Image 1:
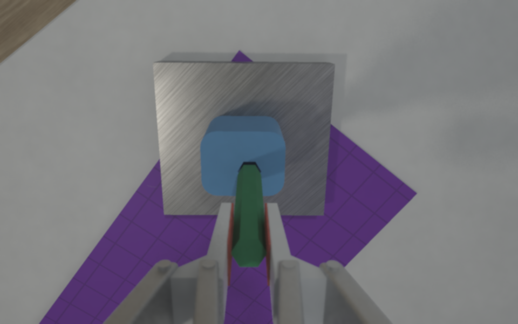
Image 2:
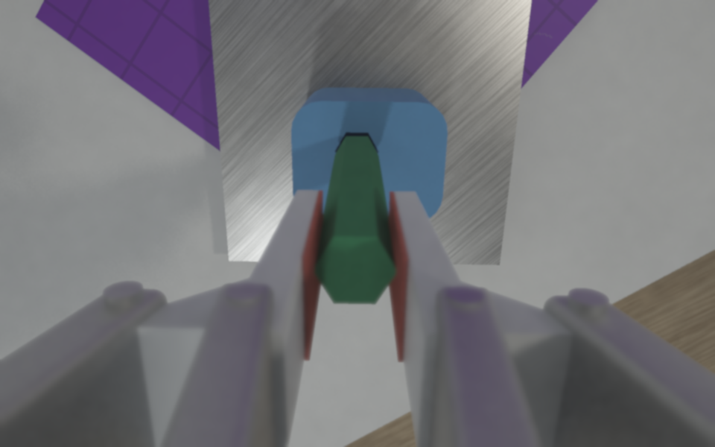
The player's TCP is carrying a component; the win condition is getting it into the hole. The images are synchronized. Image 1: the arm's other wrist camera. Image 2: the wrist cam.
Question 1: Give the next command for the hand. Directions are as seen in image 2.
It's lined up and straight, so push it straight in.
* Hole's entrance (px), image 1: (249, 171)
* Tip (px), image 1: (249, 174)
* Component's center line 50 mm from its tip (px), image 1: (249, 206)
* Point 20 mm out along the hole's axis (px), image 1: (249, 182)
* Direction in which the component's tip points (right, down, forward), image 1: [-0.01, -0.32, 0.95]
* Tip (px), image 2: (356, 155)
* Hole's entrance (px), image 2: (356, 151)
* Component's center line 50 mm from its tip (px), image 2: (356, 195)
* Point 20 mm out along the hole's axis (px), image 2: (356, 164)
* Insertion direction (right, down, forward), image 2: [0.01, -0.35, 0.94]
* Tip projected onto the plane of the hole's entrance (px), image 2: (356, 151)
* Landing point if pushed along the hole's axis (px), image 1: (249, 171)
